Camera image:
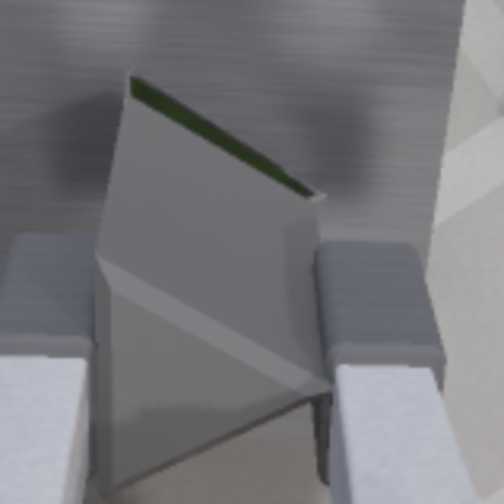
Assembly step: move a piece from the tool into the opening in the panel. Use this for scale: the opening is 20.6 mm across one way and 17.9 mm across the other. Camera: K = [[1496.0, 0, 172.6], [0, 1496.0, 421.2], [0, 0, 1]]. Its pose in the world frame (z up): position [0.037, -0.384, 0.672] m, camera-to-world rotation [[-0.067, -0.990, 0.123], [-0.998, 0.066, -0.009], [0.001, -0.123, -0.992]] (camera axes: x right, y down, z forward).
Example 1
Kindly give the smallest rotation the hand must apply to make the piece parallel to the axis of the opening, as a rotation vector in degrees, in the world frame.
[0, 0, 0]

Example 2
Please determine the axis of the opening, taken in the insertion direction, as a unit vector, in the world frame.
[0.60, -0.08, -0.80]

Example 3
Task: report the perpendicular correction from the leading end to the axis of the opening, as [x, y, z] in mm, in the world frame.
[0.1, 0.0, 0.1]

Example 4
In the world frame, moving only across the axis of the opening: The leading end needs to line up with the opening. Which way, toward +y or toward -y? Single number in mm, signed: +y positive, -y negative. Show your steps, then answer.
Move to the right ≈ 0.0 mm, along [-0.13, -0.99, -0.01]
Move further from the camera ≈ -0.1 mm, along [-0.79, 0.11, -0.60]
y: 0.0 × -0.99 + -0.1 × 0.11 = 0.0 mm
So: 0.0

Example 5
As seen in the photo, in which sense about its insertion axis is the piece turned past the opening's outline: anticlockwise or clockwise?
anticlockwise

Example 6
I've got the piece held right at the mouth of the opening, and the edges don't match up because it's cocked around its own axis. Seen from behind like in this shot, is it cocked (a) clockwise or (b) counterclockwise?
b

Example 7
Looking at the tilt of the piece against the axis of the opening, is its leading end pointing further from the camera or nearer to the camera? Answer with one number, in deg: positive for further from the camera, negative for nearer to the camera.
0
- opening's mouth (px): (190, 188)
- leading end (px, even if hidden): (189, 196)
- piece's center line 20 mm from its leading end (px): (183, 288)
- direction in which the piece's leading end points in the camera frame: [0.03, -0.50, 0.87]
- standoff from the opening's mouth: 1.7 mm
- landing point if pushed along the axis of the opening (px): (190, 189)
